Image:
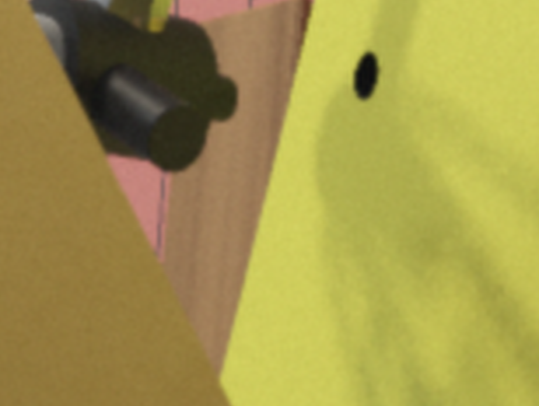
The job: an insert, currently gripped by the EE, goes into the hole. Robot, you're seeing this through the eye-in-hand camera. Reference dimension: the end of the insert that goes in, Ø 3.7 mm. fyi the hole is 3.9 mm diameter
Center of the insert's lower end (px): (225, 99)
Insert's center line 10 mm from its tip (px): (120, 80)
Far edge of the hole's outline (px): (353, 73)
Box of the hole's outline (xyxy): [353, 51, 379, 100]
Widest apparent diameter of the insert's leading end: 47 px
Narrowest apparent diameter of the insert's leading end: 28 px
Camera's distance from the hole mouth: 15.6 cm
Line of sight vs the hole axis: 60°
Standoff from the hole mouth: 11 mm
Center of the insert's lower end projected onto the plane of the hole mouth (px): (341, 123)
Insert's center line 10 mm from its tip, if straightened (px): (110, 75)
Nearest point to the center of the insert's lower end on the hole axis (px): (248, 50)
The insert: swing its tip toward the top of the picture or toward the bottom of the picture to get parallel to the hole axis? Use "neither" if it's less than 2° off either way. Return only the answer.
neither
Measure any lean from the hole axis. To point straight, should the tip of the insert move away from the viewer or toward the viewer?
toward
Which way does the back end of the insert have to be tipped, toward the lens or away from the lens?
Away from the lens
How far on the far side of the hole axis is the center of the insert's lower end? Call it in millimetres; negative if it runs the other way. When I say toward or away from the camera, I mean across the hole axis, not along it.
3
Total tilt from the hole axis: 11°
